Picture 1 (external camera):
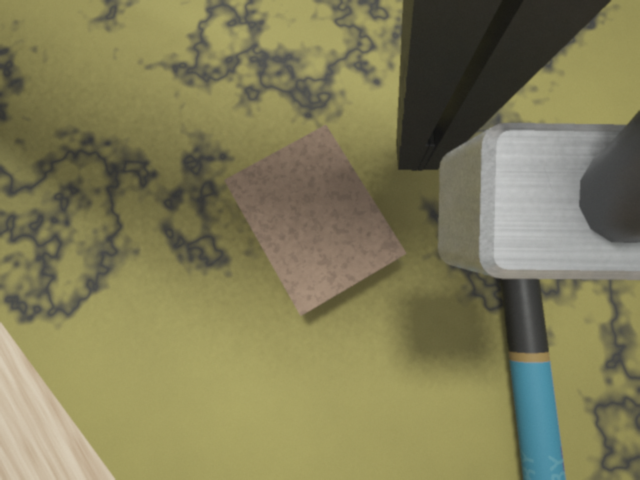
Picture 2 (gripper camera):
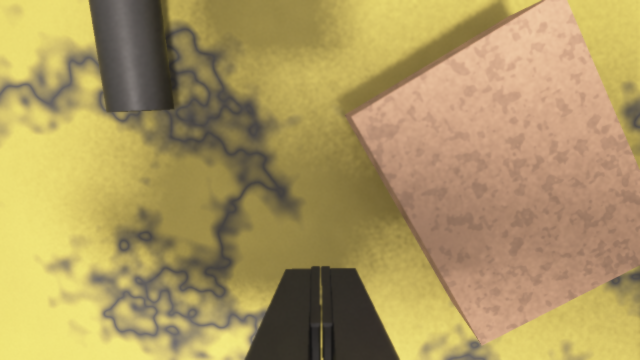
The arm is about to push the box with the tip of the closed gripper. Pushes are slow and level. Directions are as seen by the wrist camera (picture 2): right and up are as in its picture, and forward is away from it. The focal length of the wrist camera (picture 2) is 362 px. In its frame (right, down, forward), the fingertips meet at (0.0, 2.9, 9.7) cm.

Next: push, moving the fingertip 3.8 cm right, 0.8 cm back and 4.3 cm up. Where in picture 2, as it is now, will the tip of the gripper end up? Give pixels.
(475, 119)

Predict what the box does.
It slides, and turns clockwise by about 40° (seen from above).
